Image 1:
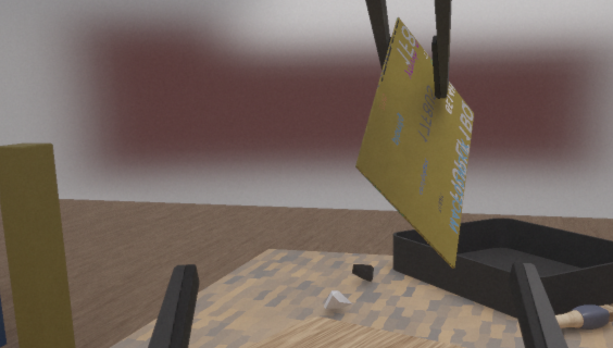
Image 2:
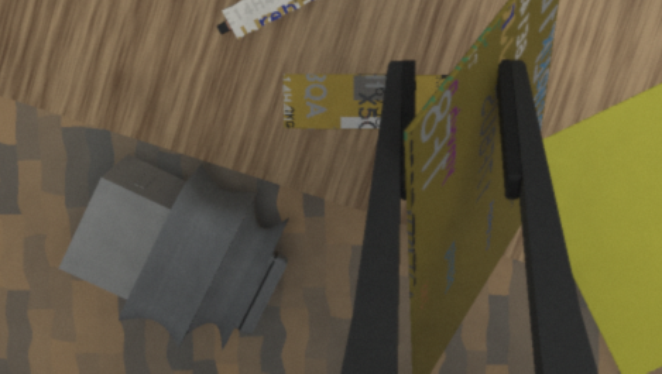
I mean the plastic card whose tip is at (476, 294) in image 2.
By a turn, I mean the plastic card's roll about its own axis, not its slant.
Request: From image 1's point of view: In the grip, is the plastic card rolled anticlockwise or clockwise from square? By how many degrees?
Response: 31 degrees anticlockwise

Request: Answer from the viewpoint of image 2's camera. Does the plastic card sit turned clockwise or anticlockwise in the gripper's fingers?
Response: clockwise

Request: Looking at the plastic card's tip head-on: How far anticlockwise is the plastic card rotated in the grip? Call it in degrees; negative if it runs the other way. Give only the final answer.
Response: 31

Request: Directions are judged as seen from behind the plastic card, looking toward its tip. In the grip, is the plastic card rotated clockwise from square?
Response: yes

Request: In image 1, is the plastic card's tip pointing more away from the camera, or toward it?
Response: toward
